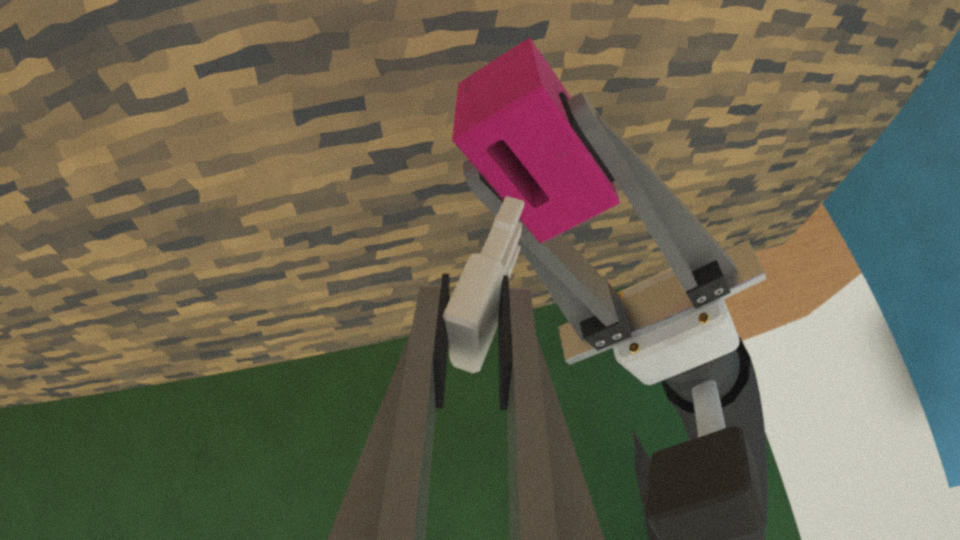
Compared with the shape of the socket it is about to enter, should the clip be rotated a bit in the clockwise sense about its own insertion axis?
No

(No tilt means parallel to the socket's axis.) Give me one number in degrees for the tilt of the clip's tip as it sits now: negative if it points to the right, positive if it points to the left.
-21°

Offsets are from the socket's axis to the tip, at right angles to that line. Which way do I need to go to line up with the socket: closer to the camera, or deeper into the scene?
Closer to the camera.

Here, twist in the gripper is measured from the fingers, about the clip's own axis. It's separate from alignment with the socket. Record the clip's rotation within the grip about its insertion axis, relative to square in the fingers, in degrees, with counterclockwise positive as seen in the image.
+2°

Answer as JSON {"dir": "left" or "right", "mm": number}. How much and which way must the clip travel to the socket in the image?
{"dir": "right", "mm": 3}

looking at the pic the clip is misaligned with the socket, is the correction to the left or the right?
to the right

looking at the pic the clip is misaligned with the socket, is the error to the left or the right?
to the left

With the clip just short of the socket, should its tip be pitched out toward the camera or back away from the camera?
Back away from the camera
